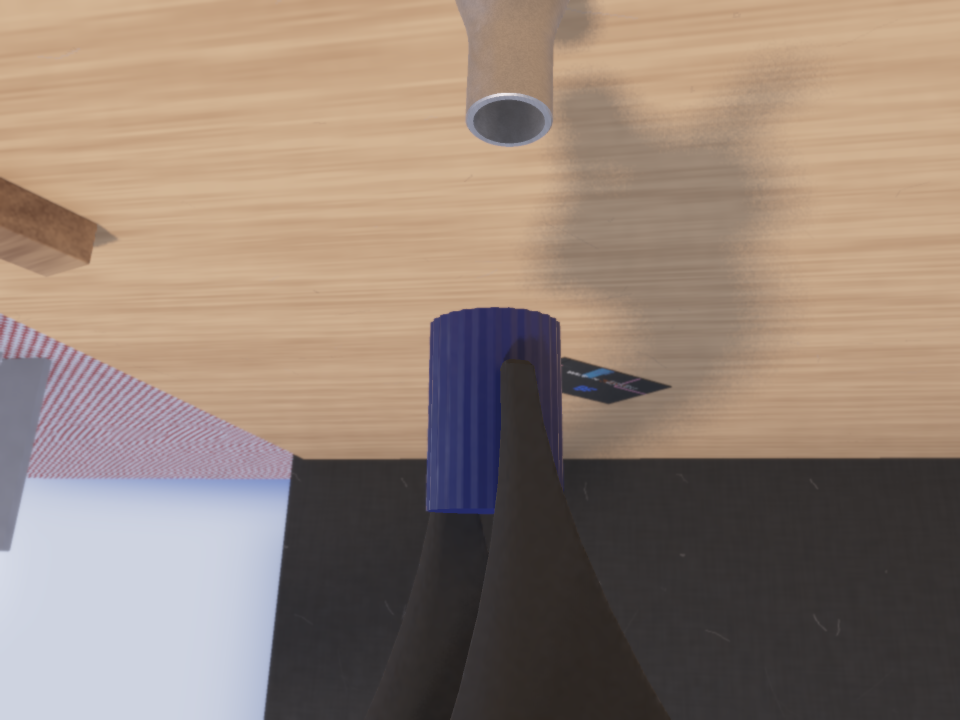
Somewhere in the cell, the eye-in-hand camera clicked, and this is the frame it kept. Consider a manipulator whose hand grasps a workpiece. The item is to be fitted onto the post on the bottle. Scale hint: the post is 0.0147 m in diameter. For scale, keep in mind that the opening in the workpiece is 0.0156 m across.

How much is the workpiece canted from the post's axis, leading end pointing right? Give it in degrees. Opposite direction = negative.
-2
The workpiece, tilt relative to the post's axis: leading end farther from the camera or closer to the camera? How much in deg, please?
5° closer
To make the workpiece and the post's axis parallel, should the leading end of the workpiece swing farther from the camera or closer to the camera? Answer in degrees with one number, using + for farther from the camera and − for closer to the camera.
5
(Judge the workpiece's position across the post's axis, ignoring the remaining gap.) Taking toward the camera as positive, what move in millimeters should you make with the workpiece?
0.8 mm
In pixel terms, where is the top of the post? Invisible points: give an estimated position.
[509, 122]
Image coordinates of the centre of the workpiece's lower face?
[495, 326]
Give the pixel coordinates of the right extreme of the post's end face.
[552, 123]
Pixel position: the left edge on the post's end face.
[465, 121]
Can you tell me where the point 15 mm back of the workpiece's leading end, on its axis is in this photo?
[495, 423]
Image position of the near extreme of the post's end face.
[510, 94]
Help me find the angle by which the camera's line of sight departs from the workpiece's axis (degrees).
74
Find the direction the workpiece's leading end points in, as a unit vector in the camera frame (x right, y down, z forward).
[0.01, -0.97, 0.23]
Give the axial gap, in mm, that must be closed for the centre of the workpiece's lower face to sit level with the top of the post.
36.3 mm
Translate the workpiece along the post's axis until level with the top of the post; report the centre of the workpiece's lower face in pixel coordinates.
[500, 125]
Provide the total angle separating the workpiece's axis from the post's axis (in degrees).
5
